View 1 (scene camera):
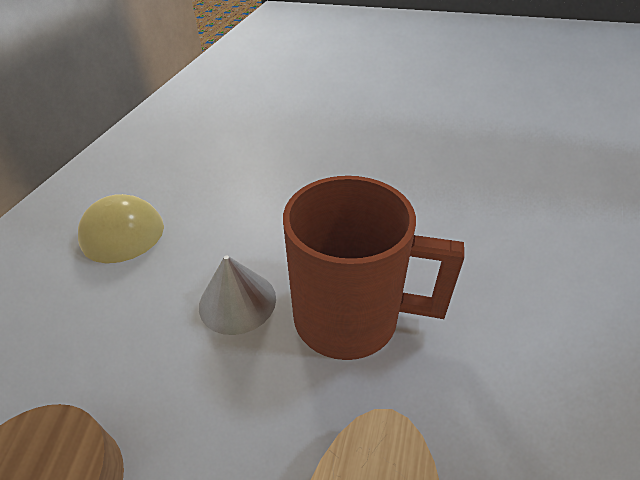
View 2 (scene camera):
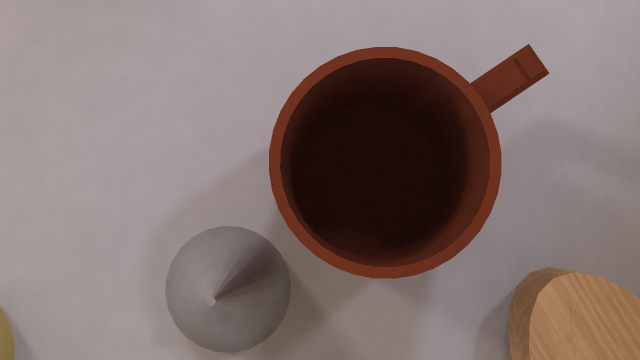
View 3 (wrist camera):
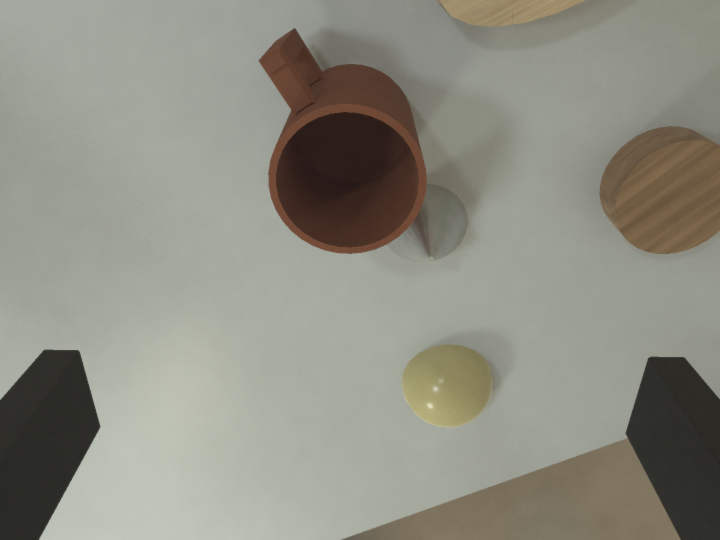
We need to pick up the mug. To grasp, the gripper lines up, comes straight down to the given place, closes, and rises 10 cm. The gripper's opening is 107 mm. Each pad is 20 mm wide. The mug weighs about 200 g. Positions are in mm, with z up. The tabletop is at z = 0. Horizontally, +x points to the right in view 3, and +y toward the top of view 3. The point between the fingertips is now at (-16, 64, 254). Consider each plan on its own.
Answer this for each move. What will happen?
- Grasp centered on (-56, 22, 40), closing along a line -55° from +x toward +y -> It slips out of the fingers as they lift.
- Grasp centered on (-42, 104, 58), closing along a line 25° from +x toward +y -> It's held firmly, and lifts cleanly.
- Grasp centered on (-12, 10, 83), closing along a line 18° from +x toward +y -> It slips out as the fingers close.
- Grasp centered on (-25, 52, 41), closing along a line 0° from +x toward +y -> It's held firmly, and lifts cleanly.
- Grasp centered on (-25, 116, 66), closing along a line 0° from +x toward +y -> The fingers miss it, and close on air.
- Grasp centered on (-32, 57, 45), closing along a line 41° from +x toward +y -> It's held firmly, and lifts cleanly.
